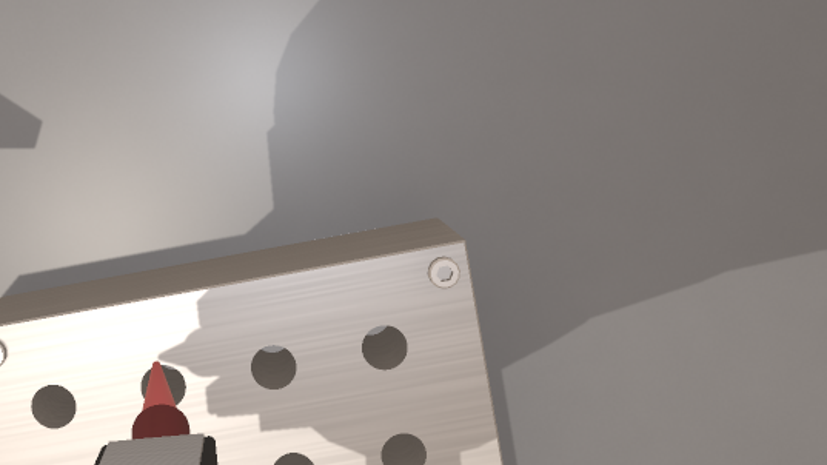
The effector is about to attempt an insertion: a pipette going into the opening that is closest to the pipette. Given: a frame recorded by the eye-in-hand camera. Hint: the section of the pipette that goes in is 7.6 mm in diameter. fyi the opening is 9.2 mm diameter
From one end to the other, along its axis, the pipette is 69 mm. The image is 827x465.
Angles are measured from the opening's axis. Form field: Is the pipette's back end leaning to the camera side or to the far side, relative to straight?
The back end leans 4° to the far side.
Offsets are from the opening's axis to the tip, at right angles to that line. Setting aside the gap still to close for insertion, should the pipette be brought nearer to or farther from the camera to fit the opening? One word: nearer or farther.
farther
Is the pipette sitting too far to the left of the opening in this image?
Yes
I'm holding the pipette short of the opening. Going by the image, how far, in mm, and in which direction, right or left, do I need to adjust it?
2.8 mm, right
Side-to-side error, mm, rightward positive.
-2.8 mm
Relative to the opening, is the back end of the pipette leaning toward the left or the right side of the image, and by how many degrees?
Toward the right side, 10 degrees
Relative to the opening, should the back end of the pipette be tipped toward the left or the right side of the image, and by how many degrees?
Toward the left side, 10 degrees
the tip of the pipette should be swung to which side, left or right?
right
